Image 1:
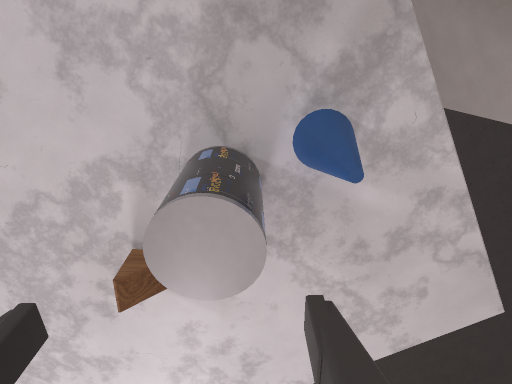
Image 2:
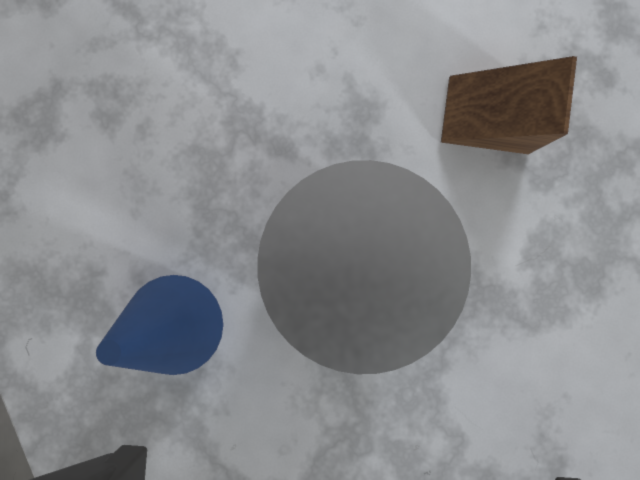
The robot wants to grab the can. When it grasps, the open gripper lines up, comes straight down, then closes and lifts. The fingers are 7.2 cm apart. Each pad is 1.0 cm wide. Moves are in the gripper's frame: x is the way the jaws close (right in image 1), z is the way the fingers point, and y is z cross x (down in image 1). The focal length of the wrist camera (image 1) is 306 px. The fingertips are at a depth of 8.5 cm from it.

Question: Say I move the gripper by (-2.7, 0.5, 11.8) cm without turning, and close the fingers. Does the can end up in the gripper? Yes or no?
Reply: No

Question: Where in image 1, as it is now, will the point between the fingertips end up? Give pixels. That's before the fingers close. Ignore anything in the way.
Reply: (174, 181)

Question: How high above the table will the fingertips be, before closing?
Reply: 8.2 cm

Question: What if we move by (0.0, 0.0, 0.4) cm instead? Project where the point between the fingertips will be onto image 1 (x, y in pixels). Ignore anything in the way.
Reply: (177, 304)

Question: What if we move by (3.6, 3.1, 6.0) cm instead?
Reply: (282, 268)

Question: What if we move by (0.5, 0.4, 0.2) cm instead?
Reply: (196, 320)
